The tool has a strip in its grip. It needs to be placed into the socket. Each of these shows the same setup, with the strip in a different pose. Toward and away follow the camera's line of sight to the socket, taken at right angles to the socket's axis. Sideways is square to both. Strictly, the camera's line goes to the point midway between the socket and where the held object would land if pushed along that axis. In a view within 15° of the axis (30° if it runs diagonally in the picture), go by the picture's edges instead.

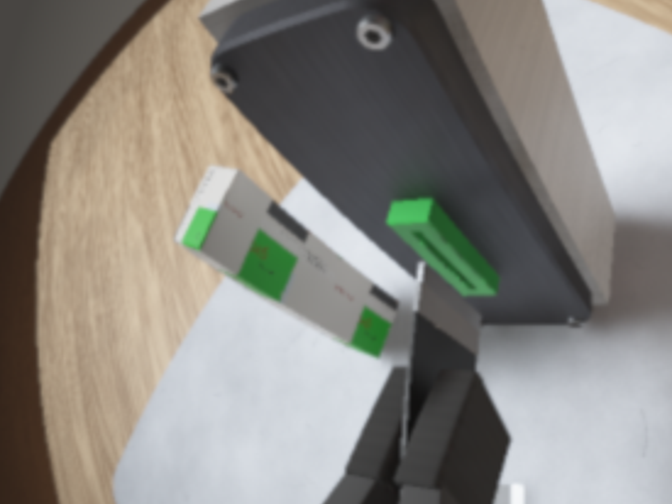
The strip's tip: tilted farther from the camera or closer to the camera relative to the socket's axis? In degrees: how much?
farther, 3°
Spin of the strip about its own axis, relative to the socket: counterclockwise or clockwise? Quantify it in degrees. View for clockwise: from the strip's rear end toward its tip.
0°
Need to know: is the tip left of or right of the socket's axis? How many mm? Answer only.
right, 2.5 mm
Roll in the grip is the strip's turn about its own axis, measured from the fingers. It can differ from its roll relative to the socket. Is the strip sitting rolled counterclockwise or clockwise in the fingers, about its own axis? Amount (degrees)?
0°
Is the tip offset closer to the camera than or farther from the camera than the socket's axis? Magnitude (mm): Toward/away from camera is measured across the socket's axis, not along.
closer, 1.7 mm
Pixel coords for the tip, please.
x=453, y=291

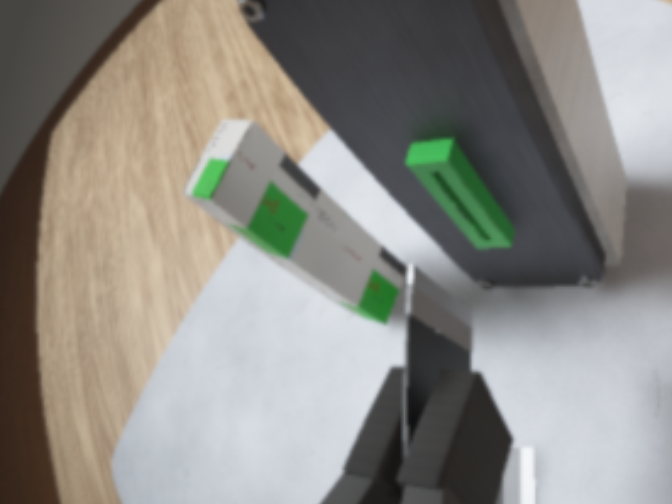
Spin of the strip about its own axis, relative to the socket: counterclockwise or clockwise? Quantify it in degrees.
0°
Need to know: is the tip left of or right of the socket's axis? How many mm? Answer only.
left, 0.7 mm
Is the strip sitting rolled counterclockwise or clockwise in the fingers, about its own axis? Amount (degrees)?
0°
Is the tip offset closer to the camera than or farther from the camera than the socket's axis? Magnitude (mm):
farther, 4.7 mm
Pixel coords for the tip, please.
x=444, y=291

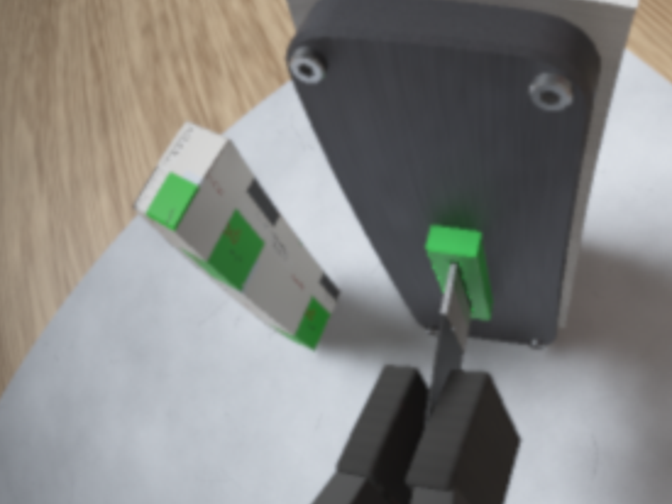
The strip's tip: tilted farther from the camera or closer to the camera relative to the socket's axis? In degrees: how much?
0°
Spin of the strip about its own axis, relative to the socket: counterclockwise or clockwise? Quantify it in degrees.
0°
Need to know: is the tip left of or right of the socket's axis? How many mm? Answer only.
0.0 mm
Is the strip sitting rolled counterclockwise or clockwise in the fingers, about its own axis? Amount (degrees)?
clockwise, 19°
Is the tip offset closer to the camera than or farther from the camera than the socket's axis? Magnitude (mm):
farther, 0.1 mm
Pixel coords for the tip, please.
x=462, y=291

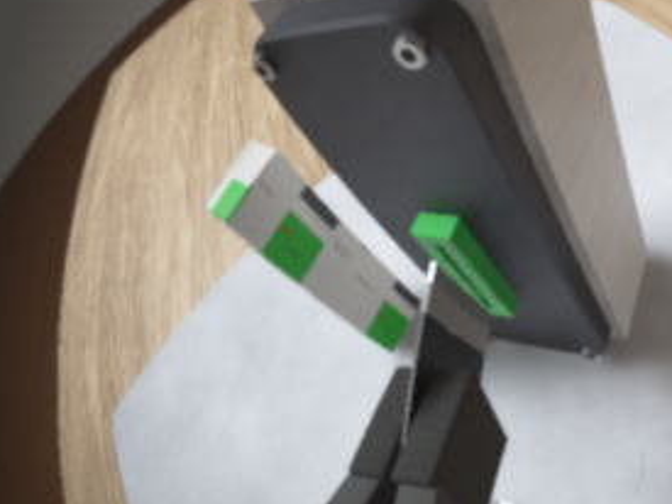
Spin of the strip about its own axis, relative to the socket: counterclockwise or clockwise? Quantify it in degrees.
0°
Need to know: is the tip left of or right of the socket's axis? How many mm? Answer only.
right, 0.4 mm
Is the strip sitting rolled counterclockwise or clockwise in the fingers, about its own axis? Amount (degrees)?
0°
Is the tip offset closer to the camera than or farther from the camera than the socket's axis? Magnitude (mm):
closer, 3.9 mm
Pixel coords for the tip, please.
x=464, y=291

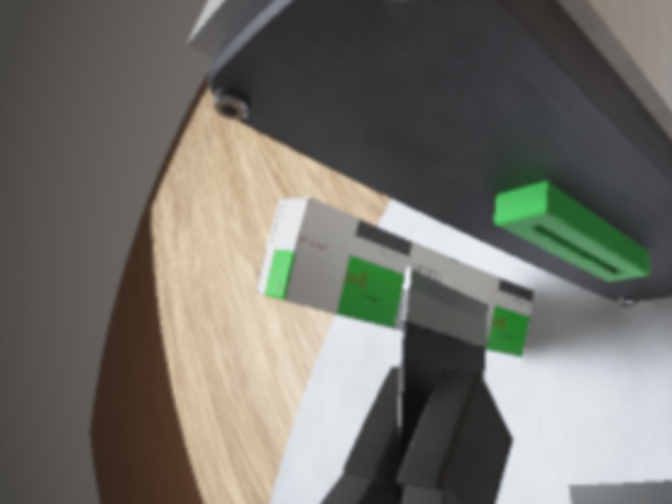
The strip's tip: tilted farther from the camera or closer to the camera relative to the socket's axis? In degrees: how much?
farther, 1°
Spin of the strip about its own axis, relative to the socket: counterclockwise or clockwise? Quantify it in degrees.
clockwise, 8°
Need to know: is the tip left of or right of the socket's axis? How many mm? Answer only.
left, 25.6 mm
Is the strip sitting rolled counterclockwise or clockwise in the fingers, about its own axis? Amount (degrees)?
counterclockwise, 8°
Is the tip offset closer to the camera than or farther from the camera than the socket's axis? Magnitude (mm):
farther, 21.8 mm
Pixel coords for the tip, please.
x=451, y=288

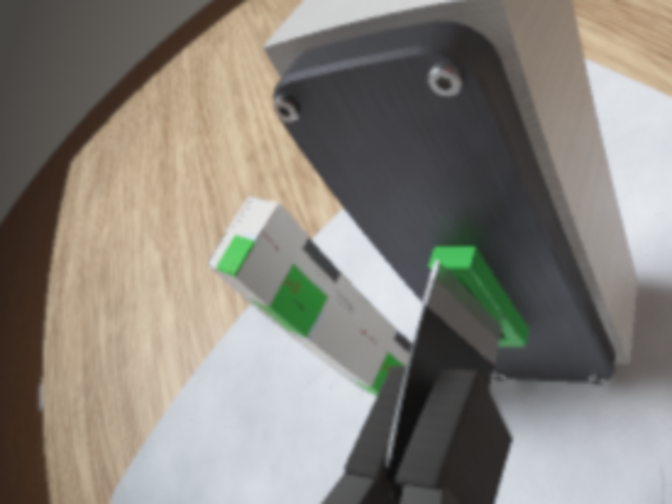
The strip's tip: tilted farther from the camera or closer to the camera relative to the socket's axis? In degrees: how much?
0°
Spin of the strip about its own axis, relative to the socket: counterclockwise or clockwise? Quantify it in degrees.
counterclockwise, 7°
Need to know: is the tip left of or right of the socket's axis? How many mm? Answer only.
left, 3.2 mm
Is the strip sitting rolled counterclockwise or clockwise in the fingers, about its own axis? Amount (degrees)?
counterclockwise, 7°
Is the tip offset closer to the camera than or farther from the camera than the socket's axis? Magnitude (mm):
closer, 6.7 mm
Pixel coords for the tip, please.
x=471, y=296

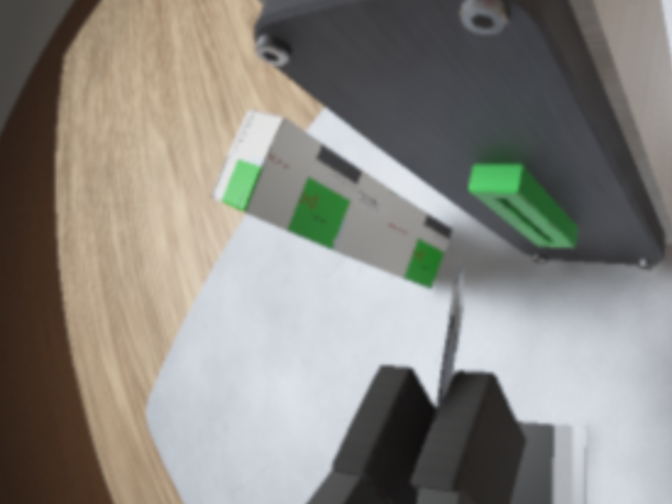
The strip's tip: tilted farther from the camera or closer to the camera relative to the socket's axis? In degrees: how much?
farther, 12°
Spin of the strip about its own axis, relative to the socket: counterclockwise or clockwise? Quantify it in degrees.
clockwise, 26°
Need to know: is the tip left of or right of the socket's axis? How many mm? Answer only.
left, 12.2 mm
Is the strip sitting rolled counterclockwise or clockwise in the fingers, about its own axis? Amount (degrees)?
clockwise, 26°
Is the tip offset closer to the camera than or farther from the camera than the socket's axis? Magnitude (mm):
farther, 9.2 mm
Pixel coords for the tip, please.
x=461, y=291
